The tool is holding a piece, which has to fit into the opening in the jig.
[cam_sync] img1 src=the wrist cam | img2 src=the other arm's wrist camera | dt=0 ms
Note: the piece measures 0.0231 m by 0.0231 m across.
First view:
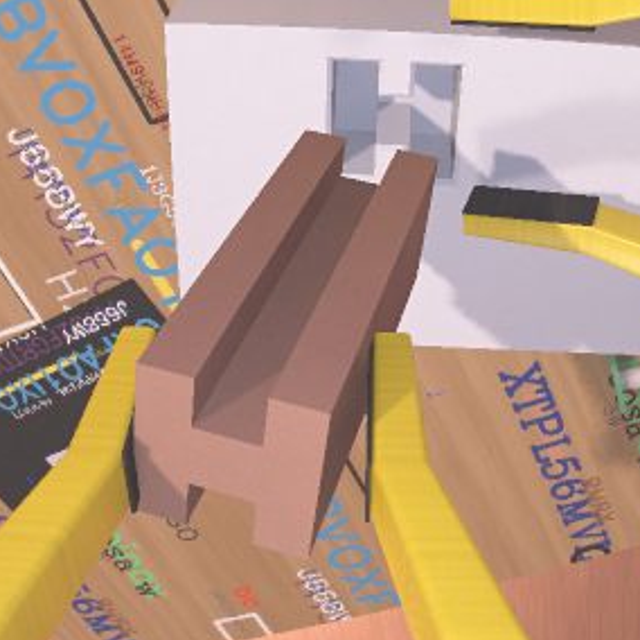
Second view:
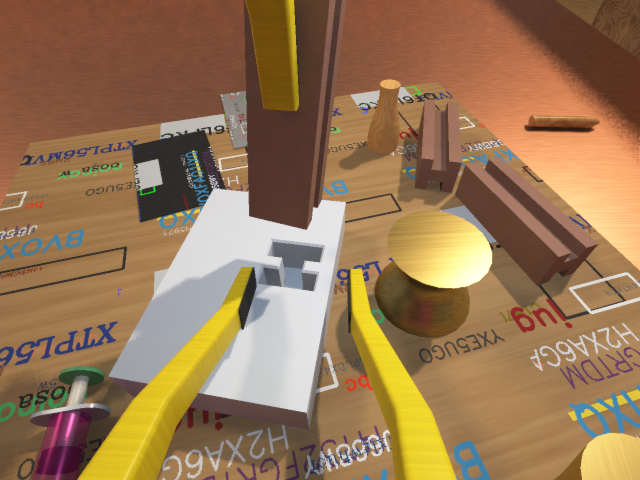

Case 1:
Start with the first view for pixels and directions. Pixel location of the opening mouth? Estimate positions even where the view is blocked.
(394, 123)
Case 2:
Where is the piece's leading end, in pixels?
(362, 204)
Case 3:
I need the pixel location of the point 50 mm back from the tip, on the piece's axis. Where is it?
(279, 361)
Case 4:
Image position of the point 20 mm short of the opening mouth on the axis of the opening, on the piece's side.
(393, 173)
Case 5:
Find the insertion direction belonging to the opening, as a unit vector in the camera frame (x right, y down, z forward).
[0.06, -0.55, 0.83]
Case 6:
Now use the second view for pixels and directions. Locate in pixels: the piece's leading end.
(287, 207)
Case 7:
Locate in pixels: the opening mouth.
(291, 263)
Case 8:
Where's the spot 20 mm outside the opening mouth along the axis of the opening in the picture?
(287, 234)
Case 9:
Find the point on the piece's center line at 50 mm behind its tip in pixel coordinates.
(294, 76)
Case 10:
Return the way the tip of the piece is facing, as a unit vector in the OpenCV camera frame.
[-0.10, 0.78, 0.62]
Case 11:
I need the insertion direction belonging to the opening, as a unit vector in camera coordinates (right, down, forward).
[0.02, 0.66, 0.75]
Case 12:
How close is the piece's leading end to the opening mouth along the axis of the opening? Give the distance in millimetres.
30.3 mm
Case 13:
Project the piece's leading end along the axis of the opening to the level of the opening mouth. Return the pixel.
(292, 254)
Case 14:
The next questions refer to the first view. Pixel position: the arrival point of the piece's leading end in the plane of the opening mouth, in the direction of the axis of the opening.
(367, 124)
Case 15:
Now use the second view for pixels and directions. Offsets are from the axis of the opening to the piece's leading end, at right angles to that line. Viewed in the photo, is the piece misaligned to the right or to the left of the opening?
Right
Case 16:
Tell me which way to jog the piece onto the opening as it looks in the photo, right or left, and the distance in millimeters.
Left, 1.1 millimeters
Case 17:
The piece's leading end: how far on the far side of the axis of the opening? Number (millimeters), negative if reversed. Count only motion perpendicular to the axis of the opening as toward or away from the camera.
5.2
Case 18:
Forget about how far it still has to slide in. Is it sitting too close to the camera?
No
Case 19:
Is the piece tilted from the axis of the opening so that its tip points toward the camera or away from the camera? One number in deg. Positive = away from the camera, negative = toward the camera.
-9
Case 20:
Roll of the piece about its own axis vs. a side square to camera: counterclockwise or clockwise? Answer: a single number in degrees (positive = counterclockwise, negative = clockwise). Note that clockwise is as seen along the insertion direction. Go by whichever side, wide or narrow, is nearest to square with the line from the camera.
-17
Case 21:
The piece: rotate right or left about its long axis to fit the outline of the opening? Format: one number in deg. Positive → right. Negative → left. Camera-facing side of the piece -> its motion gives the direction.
5
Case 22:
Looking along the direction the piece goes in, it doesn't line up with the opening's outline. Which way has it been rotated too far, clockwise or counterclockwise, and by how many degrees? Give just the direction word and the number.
clockwise 5
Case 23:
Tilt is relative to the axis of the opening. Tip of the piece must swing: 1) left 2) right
2
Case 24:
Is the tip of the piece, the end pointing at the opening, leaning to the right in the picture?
No
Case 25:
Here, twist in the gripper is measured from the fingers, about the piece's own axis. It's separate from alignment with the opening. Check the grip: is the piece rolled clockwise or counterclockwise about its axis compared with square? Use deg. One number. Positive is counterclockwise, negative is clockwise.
-7
